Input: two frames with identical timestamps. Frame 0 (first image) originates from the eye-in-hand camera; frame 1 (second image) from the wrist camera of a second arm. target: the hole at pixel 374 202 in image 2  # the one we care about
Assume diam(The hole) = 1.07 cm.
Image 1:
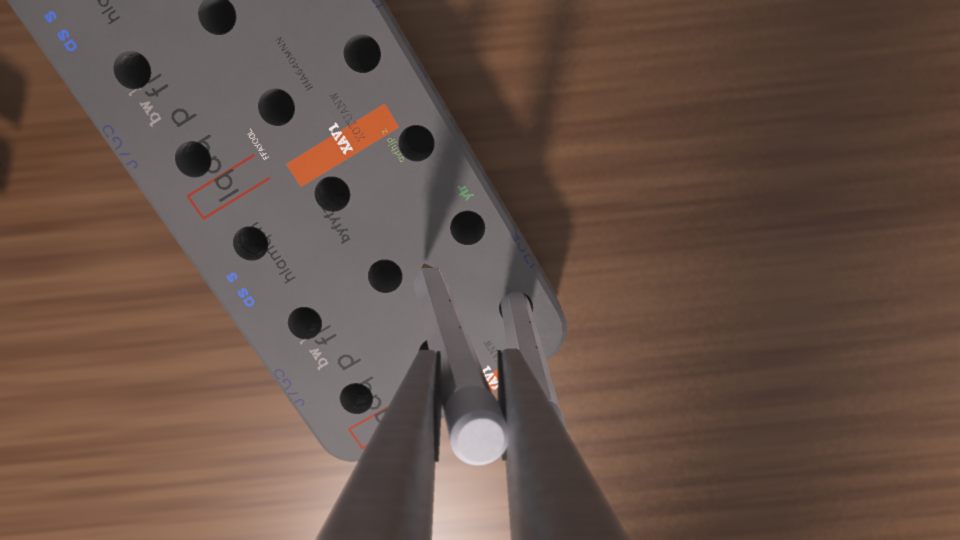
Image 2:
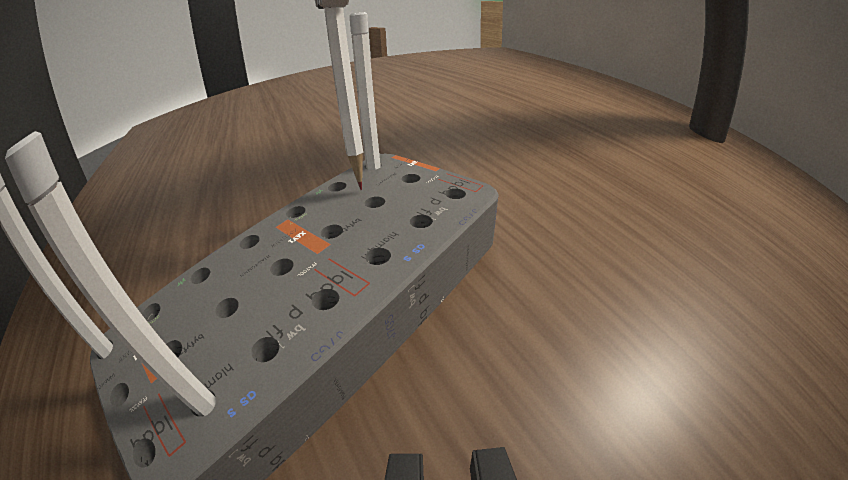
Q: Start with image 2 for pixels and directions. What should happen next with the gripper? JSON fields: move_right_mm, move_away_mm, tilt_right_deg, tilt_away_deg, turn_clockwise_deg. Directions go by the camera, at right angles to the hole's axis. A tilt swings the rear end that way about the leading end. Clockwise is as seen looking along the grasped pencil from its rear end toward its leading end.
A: {"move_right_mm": 6.2, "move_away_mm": -11.3, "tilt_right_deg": 2, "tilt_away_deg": -7, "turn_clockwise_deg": 0}
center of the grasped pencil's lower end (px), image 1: [424, 264]
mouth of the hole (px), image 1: [385, 276]
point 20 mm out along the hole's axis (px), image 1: [377, 293]
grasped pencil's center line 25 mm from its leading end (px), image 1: [431, 285]
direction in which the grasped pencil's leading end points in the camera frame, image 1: [-0.14, -0.23, 0.96]
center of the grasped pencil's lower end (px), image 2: [361, 189]
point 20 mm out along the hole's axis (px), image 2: [370, 167]
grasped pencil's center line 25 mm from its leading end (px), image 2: [353, 145]
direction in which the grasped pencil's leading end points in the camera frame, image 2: [0.08, 0.84, 0.54]
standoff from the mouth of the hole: 2 mm
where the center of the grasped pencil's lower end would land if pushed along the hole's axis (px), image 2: [361, 192]
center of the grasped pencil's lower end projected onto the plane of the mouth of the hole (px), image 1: [424, 263]
